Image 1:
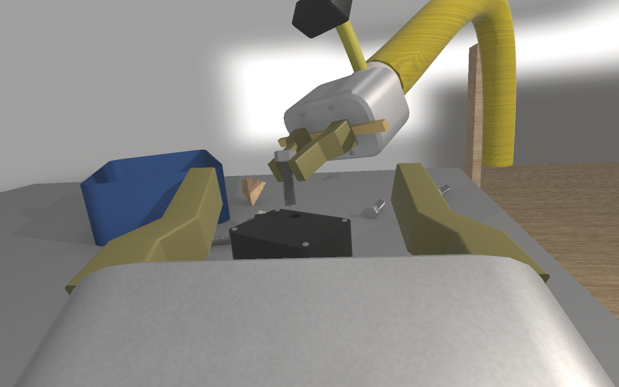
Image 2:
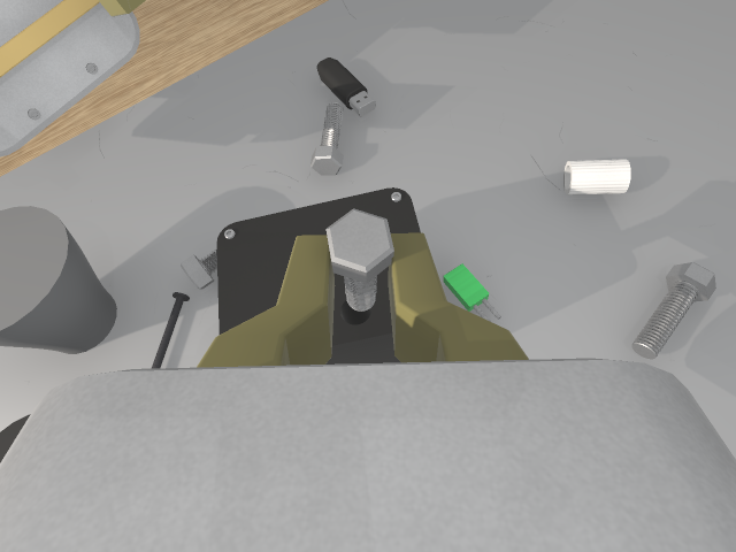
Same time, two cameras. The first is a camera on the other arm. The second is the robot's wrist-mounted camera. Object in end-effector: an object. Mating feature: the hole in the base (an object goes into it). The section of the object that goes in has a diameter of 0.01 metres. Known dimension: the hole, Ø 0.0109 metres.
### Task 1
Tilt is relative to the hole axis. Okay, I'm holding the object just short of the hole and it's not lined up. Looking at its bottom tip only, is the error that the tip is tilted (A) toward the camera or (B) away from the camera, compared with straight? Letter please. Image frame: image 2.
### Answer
B
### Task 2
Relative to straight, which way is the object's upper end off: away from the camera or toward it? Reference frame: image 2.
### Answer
Its upper end is off toward the camera.
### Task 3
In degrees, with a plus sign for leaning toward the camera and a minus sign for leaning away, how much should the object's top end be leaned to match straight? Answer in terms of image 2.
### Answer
-8°
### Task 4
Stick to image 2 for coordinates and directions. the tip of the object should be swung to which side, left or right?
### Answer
right
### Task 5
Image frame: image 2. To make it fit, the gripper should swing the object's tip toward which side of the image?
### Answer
Right
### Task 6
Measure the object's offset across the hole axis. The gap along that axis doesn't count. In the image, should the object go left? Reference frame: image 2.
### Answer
Yes
